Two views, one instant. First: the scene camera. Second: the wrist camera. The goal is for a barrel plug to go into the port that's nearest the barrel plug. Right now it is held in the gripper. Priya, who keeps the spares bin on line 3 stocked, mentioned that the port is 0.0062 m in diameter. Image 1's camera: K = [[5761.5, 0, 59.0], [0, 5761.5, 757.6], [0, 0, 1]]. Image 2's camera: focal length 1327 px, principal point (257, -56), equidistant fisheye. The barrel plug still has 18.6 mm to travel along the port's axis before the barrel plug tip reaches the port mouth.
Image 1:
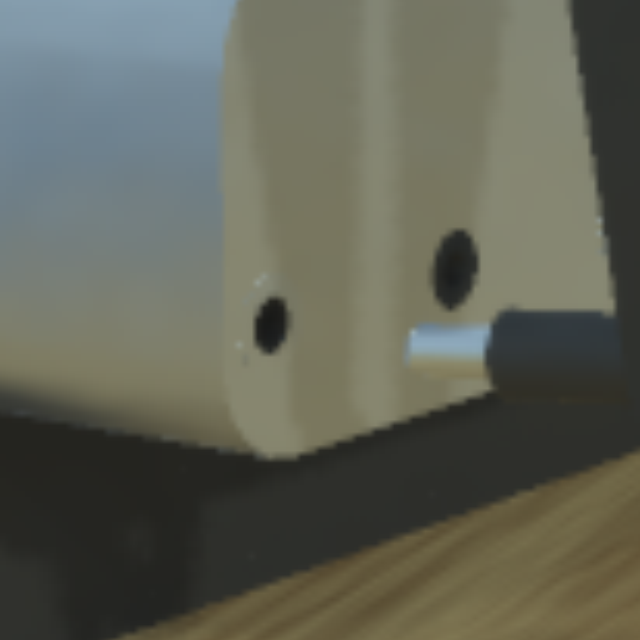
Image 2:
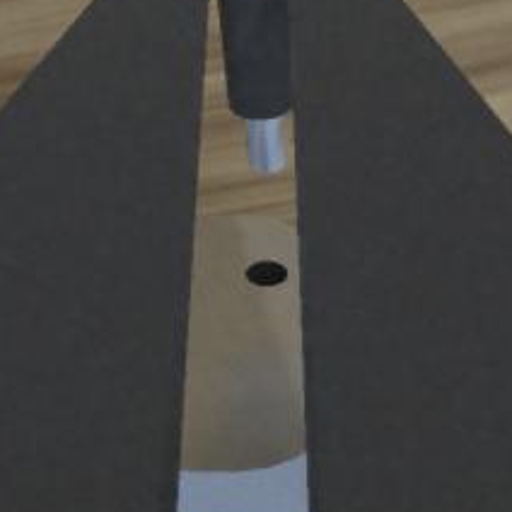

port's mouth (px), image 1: (271, 325)
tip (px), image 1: (415, 350)
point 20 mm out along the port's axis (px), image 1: (427, 349)
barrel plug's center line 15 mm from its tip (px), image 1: (542, 355)
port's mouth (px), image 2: (266, 273)
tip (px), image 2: (268, 165)
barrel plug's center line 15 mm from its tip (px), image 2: (260, 75)
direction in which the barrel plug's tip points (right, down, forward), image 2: [0.07, 0.88, 0.46]
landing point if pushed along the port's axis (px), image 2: (268, 272)
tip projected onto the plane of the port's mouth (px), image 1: (270, 328)
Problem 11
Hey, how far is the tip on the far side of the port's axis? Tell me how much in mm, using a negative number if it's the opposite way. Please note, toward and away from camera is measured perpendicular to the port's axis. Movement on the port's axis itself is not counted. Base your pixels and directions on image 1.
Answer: -0.1
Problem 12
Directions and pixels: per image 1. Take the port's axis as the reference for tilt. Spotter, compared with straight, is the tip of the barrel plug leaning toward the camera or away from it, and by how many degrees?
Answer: Toward the camera, 3°
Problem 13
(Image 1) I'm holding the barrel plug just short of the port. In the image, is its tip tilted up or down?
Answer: Down
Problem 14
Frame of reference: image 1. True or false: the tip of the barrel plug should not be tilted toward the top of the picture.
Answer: False
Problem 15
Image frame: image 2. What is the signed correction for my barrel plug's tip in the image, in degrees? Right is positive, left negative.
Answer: -4°
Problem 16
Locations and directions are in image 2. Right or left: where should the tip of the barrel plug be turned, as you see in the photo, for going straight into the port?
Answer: left
